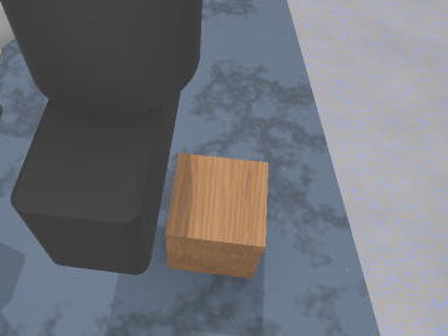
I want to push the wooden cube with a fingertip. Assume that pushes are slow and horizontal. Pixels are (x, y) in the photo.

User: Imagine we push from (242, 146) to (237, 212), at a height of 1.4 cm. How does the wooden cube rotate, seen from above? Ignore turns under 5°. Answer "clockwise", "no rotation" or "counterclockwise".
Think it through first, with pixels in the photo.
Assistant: In the photo, it goes mostly down.
The center of mass is at (216, 217). Projected to the push's height, it's at (214, 226).
The push's line passes right of the center of mass.
Pushing down, right of the center of mass, turns it clockwise.
Answer: clockwise
